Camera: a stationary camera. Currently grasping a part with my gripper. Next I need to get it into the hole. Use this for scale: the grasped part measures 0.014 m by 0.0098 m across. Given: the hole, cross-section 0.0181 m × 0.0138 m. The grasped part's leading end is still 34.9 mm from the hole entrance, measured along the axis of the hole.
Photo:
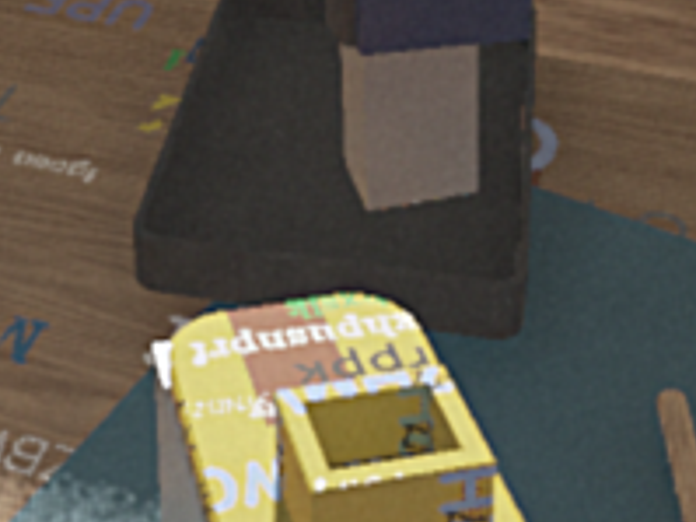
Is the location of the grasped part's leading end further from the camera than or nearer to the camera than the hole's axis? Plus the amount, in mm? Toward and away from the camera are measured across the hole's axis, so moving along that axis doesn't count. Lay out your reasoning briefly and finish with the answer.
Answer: Tip at [410, 181], hole at [380, 425]
Gap along the axis ≈ 34.9 mm
Pushed straight in, it lands at [410, 411]
Its miss has a component of 15.5 px further from the camera
Scale that way ≈ 5.08 px/mm
Offset = 15.5 / 5.08 = 3.1 mm
Final answer: further, 3.1 mm

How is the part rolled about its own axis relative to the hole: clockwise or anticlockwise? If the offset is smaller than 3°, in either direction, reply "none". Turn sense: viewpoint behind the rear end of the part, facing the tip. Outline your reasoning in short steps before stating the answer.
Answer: Across its tip, its midline runs from [361, 189] to [458, 173]
Matched to the hole, that would run from [361, 189] to [458, 172]
So it's rolled about 1° clockwise
Final answer: none

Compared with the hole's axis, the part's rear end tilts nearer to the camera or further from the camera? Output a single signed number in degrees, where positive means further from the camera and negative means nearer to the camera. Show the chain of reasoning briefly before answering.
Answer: Tip at [410, 181]
10 mm back along its center line: [409, 115]
If it were straight, that would be at [410, 110]
The difference has a component of 4.3 px nearer to the camera
At about 3.98 px/mm, that's 4.3 / 3.98 = 1.1 mm
Its rear end leans asin(1.1 / 10) = 6° that way, so its tip points further from the camera
Final answer: -6

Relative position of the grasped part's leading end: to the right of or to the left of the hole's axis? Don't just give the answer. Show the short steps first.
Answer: Tip at [410, 181], hole at [380, 425]
Gap along the axis ≈ 34.9 mm
Pushed straight in, it lands at [410, 411]
Its miss has a component of 29.7 px to the right
Scale that way ≈ 7.67 px/mm
Offset = 29.7 / 7.67 = 3.9 mm
Final answer: right
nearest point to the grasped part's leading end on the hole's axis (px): [378, 193]
